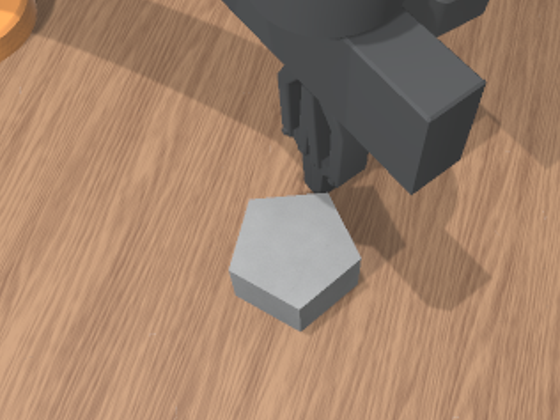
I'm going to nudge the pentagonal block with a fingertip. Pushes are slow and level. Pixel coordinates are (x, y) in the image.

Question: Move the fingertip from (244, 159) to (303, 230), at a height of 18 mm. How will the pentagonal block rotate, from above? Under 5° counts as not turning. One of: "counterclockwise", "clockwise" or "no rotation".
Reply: clockwise

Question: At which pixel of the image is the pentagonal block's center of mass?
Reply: (294, 258)

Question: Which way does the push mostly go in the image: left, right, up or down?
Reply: down
